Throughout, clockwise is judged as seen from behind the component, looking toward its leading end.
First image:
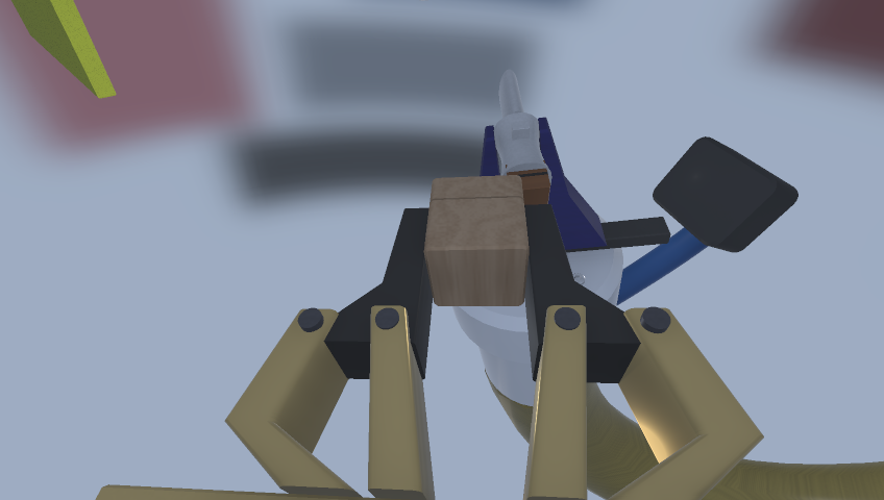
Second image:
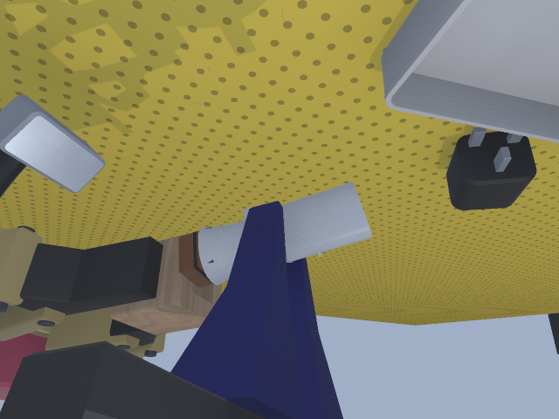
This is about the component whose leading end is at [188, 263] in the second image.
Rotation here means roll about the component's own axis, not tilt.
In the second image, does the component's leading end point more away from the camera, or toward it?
Away
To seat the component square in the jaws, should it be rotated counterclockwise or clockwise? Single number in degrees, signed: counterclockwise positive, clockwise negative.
-5.1
